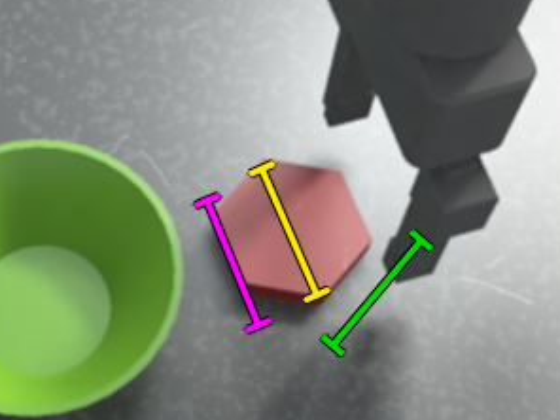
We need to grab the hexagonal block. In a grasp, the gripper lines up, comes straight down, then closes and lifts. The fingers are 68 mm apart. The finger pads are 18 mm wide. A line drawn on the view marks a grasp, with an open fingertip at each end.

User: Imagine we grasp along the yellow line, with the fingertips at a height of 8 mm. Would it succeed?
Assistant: No
